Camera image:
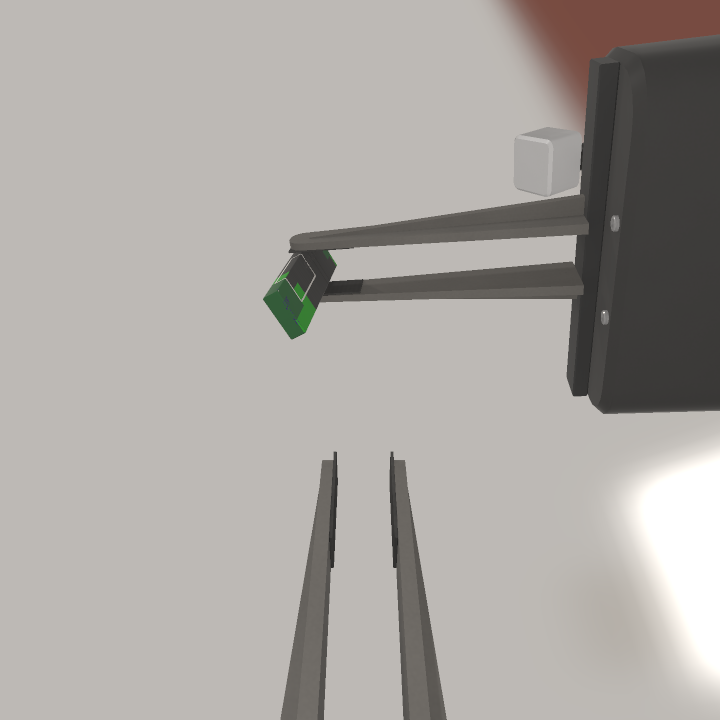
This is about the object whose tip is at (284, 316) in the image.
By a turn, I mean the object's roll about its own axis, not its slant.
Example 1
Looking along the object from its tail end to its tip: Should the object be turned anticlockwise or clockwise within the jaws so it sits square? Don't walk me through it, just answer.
Anticlockwise
